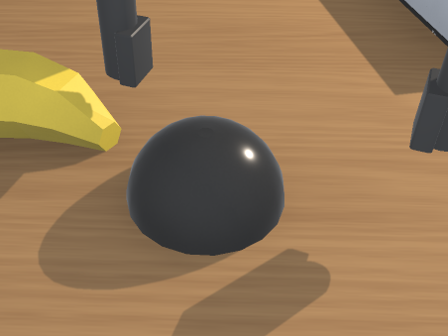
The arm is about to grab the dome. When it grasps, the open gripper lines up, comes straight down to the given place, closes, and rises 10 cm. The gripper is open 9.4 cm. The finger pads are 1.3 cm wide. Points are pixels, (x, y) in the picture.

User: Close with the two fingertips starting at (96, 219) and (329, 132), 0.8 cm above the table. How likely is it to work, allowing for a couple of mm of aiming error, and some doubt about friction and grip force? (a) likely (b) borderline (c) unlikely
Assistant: a
